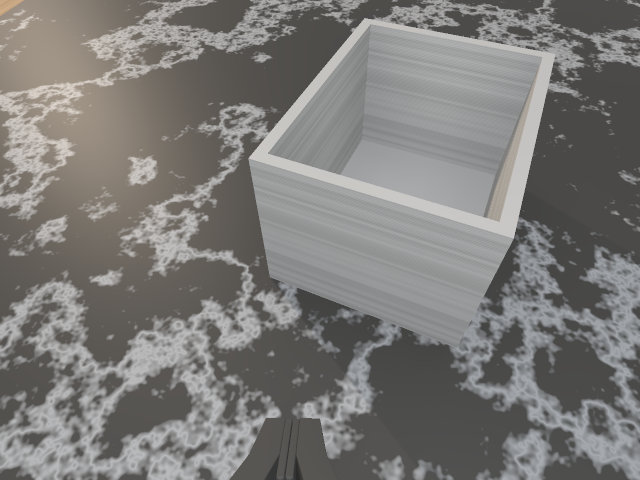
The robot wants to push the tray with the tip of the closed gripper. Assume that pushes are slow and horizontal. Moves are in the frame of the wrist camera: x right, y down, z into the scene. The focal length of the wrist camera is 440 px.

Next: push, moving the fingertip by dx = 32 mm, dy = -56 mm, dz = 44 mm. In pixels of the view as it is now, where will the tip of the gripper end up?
(382, 246)

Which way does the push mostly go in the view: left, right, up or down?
up

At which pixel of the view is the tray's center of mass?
(405, 179)

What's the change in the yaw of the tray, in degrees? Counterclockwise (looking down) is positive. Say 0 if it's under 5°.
0
